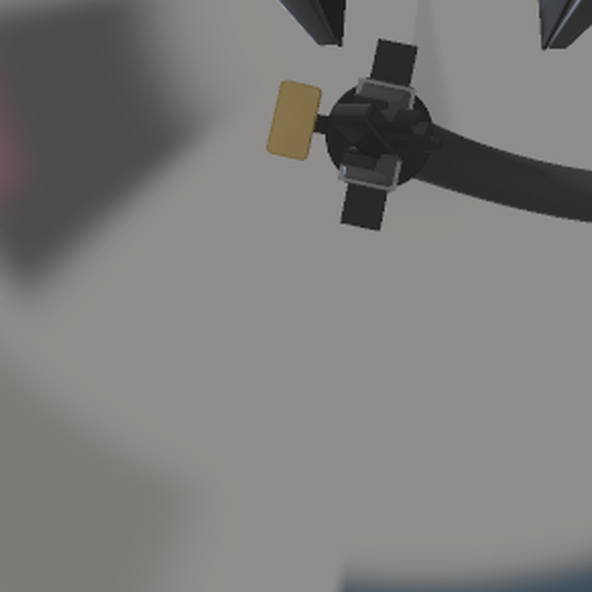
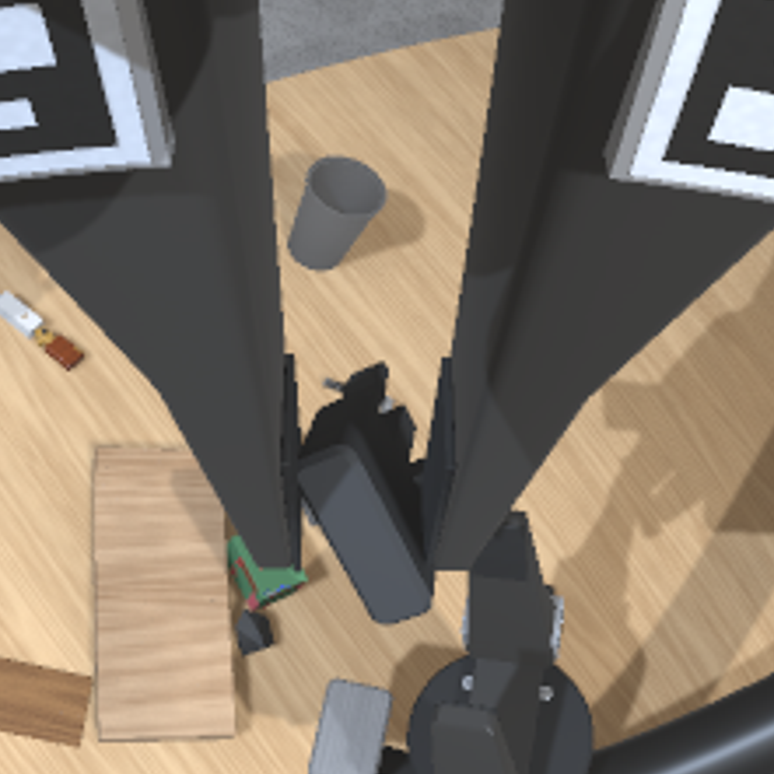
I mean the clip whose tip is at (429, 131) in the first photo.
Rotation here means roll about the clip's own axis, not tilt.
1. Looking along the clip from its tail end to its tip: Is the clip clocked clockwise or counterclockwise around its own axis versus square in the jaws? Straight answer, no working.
counterclockwise
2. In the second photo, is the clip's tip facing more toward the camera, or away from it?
away
